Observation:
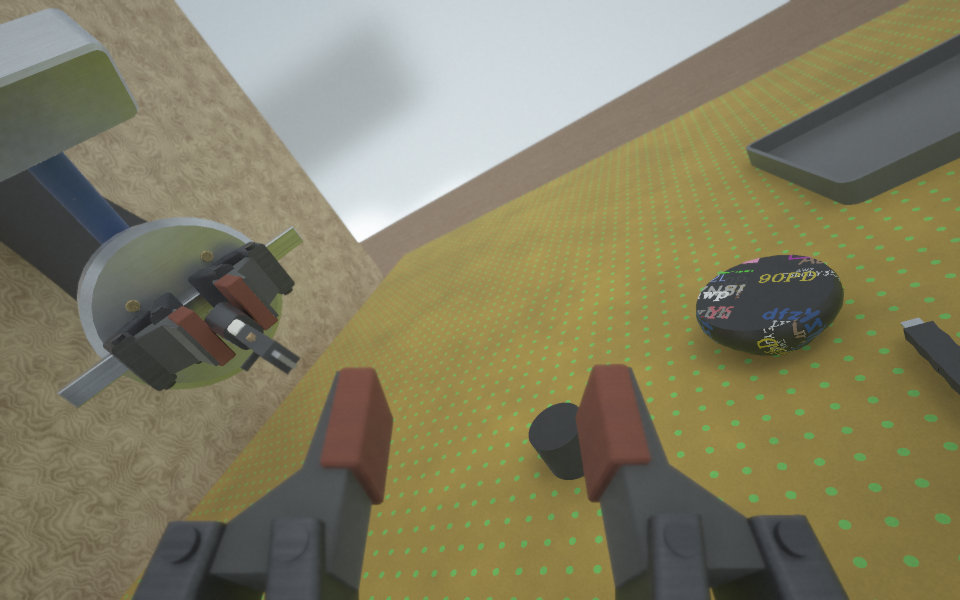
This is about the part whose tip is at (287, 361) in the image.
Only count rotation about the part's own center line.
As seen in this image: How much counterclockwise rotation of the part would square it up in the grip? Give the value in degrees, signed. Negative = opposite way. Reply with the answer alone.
-12.1
